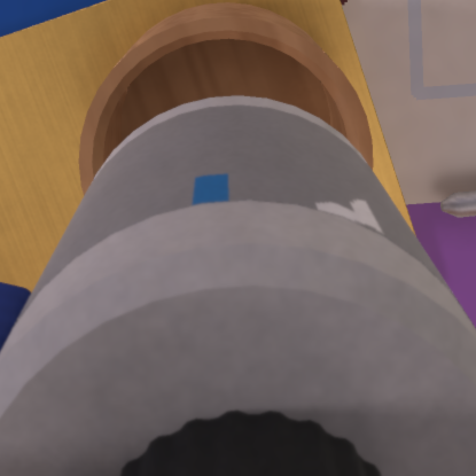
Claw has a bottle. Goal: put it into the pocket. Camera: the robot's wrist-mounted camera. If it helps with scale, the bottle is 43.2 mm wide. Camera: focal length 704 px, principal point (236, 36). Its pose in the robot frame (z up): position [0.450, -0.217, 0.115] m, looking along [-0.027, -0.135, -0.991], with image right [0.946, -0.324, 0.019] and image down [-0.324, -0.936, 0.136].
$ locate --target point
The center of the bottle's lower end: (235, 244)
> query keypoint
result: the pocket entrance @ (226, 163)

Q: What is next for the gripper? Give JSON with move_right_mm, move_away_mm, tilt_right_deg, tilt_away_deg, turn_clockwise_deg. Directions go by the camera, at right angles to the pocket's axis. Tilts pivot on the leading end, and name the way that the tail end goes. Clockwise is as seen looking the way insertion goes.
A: {"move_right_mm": -1.0, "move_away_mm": -0.8, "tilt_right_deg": 0, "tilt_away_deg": 0, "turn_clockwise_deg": 0}
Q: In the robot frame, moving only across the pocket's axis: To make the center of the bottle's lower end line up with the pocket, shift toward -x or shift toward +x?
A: -x
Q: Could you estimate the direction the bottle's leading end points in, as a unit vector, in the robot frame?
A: [0.00, 0.00, -1.00]
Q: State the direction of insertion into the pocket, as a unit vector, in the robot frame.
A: [0.00, 0.00, -1.00]
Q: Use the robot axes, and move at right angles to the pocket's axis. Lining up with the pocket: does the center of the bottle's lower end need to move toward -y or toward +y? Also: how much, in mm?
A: +y, 1 mm
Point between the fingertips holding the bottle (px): (236, 368)
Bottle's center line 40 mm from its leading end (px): (244, 451)
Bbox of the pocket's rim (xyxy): [102, 40, 350, 280]
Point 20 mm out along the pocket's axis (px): (227, 203)
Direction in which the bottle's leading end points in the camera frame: [-0.02, -0.14, 0.99]
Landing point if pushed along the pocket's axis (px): (232, 167)
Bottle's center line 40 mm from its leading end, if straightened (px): (243, 451)
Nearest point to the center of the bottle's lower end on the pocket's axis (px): (227, 239)
